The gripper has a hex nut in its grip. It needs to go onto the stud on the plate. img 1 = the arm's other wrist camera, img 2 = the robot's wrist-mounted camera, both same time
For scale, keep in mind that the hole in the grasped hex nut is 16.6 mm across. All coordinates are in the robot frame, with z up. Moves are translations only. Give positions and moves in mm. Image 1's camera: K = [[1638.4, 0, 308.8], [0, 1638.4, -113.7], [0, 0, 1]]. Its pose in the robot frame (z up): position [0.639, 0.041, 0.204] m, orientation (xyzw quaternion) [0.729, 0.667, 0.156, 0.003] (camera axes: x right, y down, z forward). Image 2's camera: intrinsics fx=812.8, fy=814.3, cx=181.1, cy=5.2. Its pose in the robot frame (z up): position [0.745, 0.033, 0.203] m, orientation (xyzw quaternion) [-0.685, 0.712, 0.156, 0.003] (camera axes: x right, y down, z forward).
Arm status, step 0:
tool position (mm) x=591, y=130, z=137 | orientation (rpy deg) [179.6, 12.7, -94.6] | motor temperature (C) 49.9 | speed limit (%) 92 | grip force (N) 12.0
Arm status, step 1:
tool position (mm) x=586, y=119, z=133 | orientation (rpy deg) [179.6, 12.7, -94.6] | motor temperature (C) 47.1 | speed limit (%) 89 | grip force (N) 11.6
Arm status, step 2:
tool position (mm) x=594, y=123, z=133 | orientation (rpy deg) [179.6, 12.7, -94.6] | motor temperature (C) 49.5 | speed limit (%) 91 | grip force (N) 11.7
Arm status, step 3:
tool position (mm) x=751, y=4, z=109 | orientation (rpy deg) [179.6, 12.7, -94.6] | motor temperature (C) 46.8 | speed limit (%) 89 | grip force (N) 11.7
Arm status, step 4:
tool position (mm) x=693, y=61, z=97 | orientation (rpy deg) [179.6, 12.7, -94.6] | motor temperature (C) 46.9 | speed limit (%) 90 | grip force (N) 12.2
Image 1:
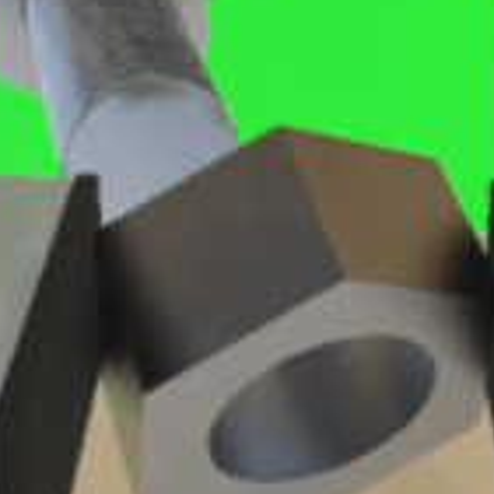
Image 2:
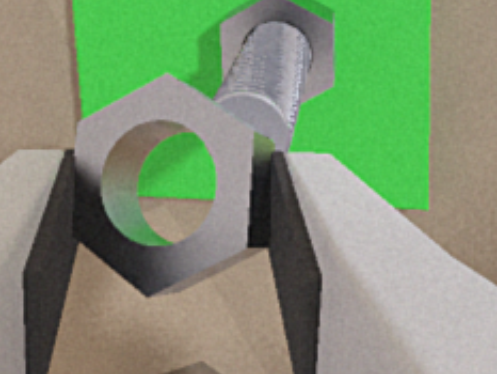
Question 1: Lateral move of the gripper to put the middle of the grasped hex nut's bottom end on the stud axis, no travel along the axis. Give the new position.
x=693, y=55, z=97

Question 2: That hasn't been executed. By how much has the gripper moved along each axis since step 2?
x=99, y=-62, z=-36
